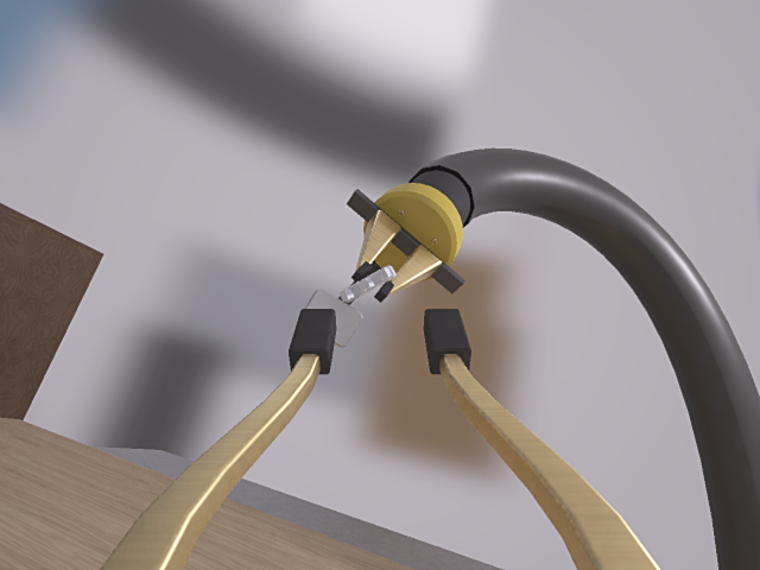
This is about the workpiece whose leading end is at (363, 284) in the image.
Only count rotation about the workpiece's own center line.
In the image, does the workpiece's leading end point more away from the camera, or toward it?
toward
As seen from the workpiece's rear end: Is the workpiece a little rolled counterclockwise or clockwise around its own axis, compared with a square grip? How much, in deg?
21 degrees counterclockwise
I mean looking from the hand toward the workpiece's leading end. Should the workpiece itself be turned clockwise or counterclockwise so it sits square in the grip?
clockwise
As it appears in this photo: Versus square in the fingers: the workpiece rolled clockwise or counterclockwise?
clockwise
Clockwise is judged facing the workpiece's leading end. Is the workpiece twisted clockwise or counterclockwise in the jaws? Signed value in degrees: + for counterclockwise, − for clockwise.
-21
